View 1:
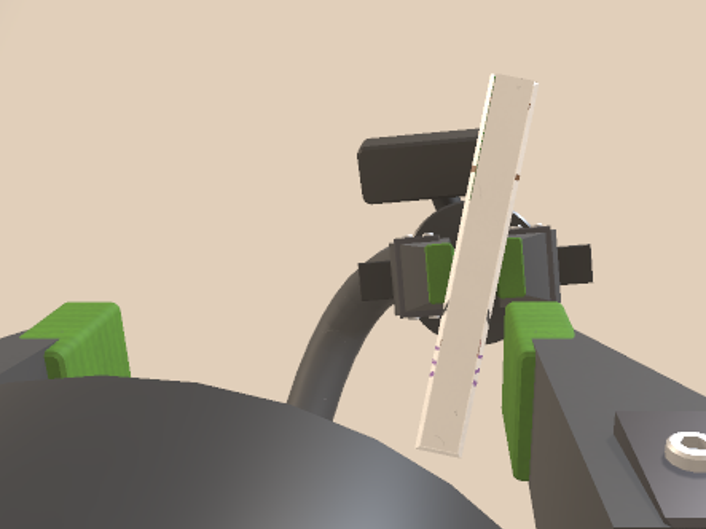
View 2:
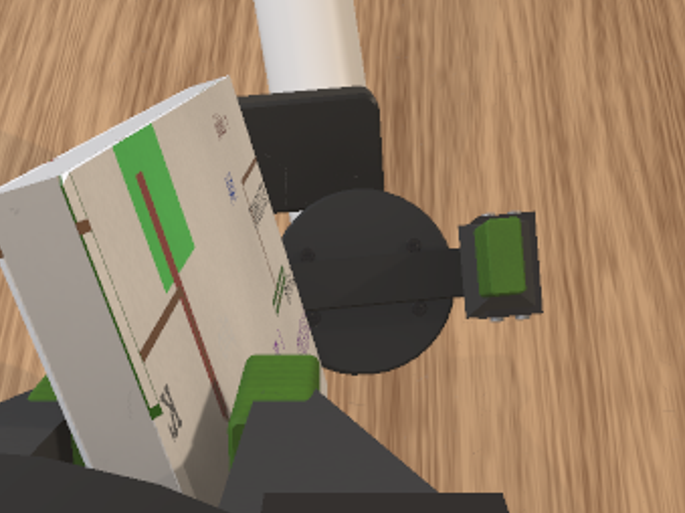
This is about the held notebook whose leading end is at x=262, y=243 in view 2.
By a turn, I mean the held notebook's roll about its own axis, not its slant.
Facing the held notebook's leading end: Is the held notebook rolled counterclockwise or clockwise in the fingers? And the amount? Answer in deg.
16.1° clockwise

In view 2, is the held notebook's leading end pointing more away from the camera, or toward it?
Away
